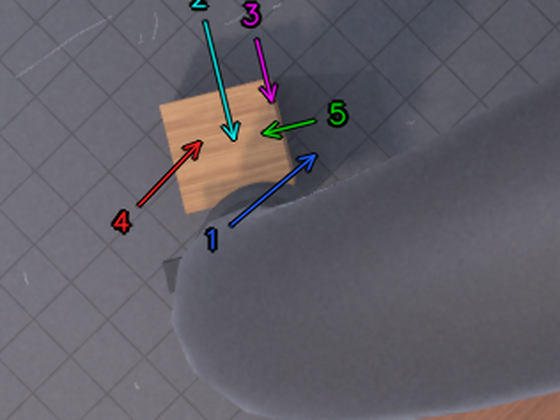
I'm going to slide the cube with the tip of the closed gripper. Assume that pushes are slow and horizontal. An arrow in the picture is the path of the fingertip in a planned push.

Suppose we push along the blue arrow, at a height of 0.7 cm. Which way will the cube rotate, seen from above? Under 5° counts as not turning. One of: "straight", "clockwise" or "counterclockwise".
counterclockwise
